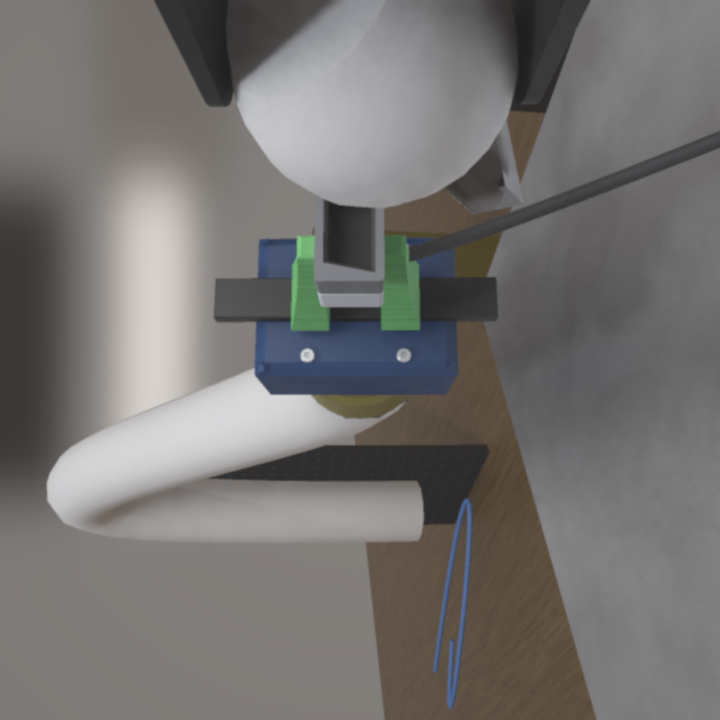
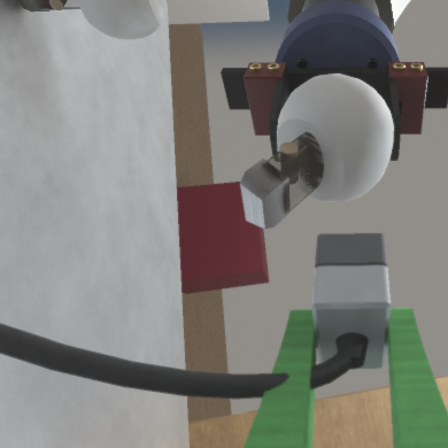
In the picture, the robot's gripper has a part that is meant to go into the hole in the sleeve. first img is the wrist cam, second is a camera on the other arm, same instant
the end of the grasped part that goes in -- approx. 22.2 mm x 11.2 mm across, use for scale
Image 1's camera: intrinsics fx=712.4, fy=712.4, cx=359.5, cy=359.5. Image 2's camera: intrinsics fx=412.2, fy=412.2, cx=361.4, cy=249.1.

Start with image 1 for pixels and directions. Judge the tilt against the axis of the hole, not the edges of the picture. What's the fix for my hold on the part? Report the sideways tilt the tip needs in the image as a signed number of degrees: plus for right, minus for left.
-34°
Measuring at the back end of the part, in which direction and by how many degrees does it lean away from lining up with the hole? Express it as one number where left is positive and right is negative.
+34°
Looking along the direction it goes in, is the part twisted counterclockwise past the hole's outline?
Yes.
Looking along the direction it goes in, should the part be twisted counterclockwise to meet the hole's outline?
No.
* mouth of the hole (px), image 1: (349, 226)
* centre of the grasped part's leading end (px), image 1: (497, 176)
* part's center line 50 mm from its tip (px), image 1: (370, 49)
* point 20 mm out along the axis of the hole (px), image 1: (346, 192)
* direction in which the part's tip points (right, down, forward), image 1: [0.57, 0.21, 0.79]
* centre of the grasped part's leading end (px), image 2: (253, 209)
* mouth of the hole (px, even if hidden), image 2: (351, 270)
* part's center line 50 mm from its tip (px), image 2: (336, 140)
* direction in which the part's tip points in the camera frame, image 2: [-0.54, 0.62, -0.57]
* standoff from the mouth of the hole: 29.5 mm
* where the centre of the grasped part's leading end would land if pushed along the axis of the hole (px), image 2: (236, 273)
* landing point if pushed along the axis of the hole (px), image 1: (478, 229)
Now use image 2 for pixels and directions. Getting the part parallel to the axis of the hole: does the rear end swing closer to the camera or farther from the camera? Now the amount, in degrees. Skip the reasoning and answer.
farther, 10°
